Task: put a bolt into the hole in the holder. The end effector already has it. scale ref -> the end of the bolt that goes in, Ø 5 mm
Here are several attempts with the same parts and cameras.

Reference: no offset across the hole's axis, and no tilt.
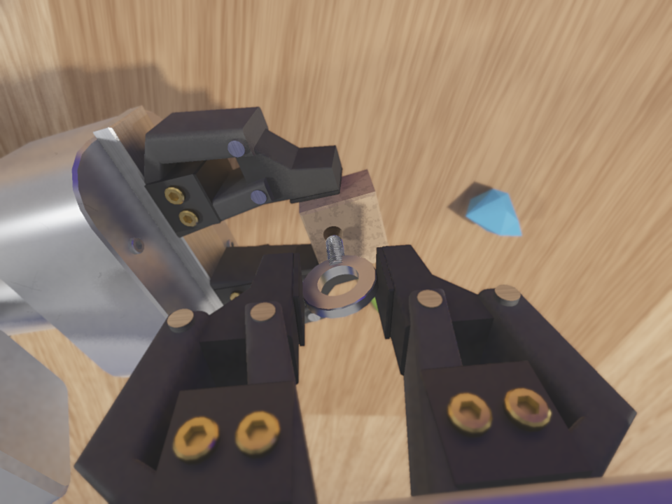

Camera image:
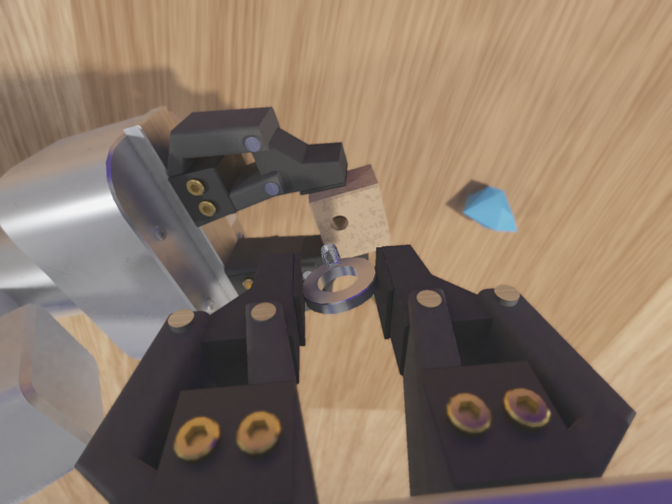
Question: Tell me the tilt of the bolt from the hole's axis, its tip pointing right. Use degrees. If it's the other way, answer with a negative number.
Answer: -6
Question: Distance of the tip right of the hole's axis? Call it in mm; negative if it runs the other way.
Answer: -4.3
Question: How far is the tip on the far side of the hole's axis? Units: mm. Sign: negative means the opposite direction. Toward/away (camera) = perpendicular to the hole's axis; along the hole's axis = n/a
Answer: -0.5
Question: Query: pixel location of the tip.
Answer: (329, 250)
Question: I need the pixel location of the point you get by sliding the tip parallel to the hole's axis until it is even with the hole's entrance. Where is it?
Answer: (326, 223)

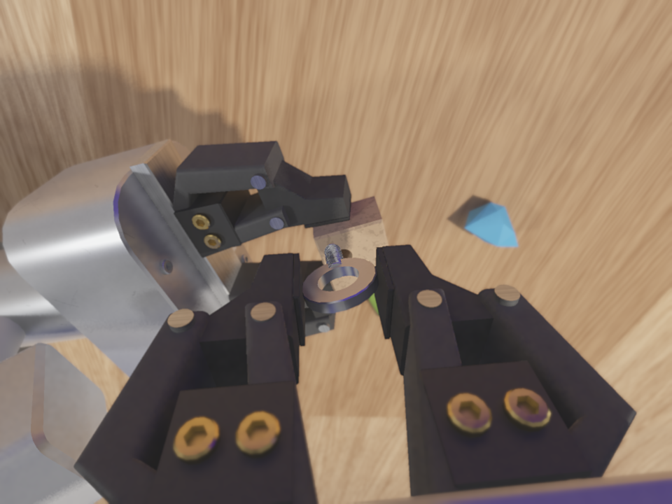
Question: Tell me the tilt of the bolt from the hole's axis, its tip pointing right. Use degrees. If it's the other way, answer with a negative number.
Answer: -3
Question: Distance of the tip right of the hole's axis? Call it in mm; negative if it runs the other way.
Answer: -3.2
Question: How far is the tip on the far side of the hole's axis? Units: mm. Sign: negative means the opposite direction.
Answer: -9.8
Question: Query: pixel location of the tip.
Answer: (332, 251)
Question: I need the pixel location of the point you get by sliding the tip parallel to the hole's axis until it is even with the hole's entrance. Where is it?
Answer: (330, 233)

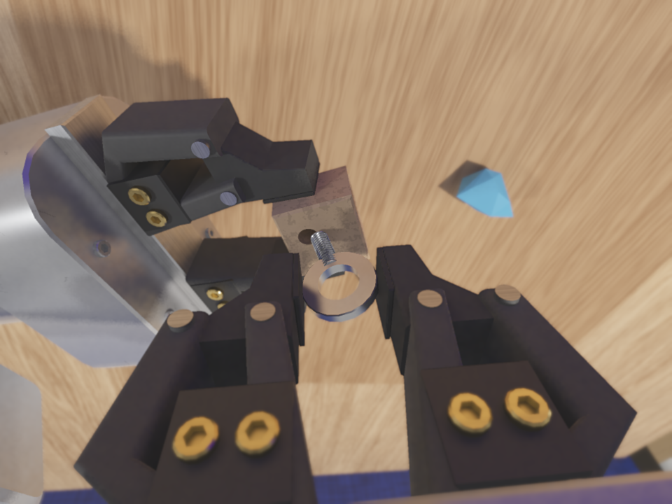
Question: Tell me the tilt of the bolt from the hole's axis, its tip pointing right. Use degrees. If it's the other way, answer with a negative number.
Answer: -14
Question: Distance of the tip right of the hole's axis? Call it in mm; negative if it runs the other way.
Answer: 3.0
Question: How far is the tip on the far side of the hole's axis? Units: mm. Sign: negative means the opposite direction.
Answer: -0.2
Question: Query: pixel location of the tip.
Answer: (318, 237)
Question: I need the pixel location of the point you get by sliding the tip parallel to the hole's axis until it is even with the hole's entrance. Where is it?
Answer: (318, 235)

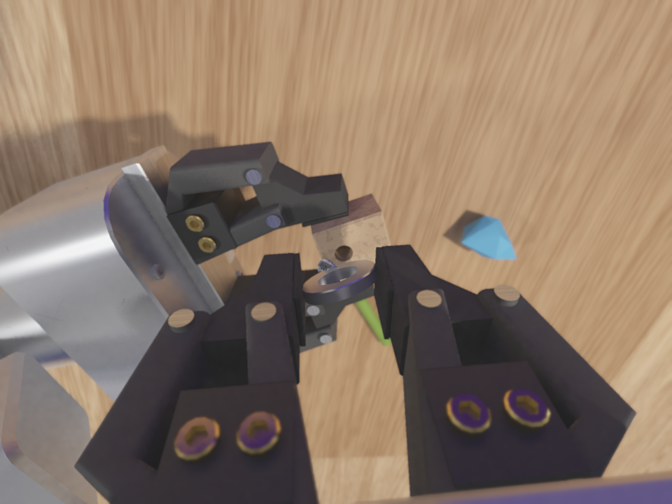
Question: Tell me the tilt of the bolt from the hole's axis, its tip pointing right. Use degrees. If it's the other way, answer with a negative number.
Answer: -10
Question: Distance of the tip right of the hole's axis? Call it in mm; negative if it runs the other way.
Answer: -6.5
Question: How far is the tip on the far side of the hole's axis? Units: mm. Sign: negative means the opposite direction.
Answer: -2.0
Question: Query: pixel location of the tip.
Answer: (325, 266)
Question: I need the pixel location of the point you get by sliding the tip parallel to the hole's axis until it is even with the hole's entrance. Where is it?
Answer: (322, 252)

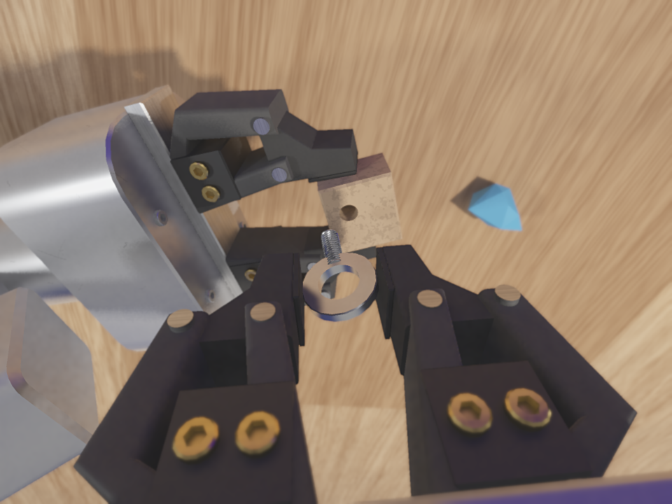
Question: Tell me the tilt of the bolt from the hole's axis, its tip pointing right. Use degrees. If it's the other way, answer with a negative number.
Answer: -4
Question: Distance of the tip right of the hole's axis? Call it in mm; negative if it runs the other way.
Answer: -6.6
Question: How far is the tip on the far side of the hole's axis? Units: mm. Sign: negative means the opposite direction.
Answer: -0.9
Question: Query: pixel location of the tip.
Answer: (329, 235)
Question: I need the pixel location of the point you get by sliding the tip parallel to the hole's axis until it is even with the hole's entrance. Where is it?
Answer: (327, 213)

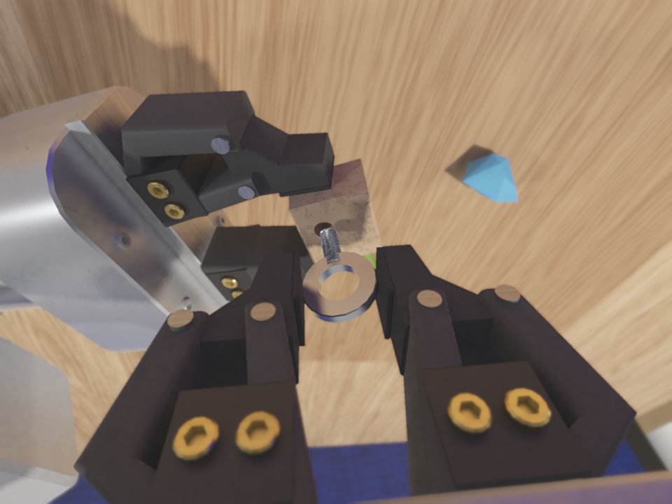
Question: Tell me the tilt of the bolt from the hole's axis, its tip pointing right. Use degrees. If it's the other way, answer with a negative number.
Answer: -5
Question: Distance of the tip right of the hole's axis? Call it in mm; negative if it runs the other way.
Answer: 1.0
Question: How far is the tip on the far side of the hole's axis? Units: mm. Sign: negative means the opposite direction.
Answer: -1.2
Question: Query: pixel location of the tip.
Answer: (328, 233)
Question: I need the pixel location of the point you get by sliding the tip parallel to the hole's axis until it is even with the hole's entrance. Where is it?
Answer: (327, 226)

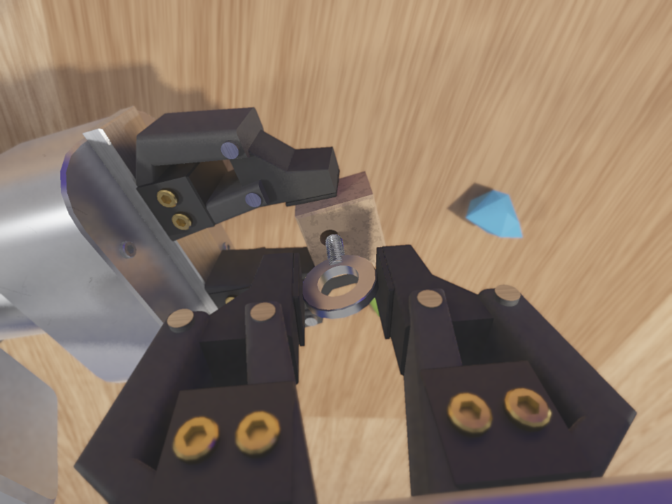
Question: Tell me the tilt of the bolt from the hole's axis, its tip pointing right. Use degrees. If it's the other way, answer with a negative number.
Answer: 0
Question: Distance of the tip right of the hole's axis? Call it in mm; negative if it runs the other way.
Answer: 1.1
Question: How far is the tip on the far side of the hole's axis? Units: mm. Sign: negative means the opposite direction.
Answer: 0.4
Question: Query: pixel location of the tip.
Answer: (334, 240)
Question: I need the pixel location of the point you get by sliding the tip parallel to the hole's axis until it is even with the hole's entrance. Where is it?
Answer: (333, 238)
